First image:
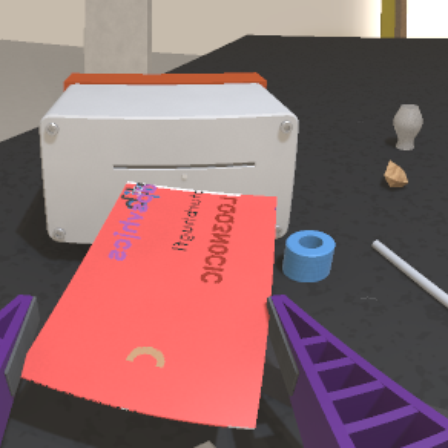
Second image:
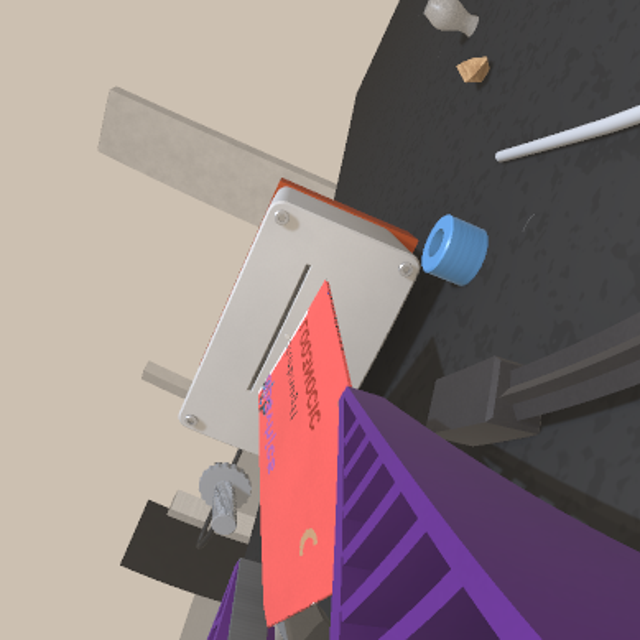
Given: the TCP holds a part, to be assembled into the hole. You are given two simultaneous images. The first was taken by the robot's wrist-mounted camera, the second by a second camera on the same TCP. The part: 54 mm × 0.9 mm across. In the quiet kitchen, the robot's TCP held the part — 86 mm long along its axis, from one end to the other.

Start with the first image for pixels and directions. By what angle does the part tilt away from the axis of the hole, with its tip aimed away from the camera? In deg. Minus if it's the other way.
-8

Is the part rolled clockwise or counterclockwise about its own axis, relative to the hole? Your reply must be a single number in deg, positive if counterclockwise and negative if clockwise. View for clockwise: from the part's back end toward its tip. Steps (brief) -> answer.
Across its tip, its midline runs from (131, 182) to (272, 197)
Matched to the hole, that would run from (131, 182) to (272, 197)
So it's rolled about 0°
=> 0

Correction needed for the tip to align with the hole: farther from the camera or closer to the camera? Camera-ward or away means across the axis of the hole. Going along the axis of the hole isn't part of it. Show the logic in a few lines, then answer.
The first image: tip at (200, 191), hole at (184, 167)
The second image: tip at (290, 341), hole at (277, 332)
Let g be the gap along the axis, d the offset away from the first image's camera, and s the offset to the right in the first image
s ≈ 3.8 mm
In the first image it looks 9.7 mm out along the axis: 0.41 g + 0.91 d - 0.02 s = 9.7
In the second image it looks 4.5 mm across the axis (right is positive): 1.0 d + 0.08 s = 4.5
Solving: g = 14.5 mm, d = 4.2 mm
=> closer

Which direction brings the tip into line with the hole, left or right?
left

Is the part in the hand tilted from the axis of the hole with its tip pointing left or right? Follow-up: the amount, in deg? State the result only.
right, 17 degrees
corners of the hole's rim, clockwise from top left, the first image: (115, 165), (252, 162), (252, 166), (116, 168)
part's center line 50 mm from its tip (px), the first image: (167, 297)
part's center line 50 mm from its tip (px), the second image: (302, 470)
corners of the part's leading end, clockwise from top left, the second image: (323, 281), (326, 282), (262, 389), (259, 389)
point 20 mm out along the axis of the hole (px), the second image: (274, 355)
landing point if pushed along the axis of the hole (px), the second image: (291, 324)
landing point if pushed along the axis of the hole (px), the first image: (196, 174)

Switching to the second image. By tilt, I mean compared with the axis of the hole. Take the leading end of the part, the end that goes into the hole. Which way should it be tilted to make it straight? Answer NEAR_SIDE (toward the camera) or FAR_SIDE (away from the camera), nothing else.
FAR_SIDE
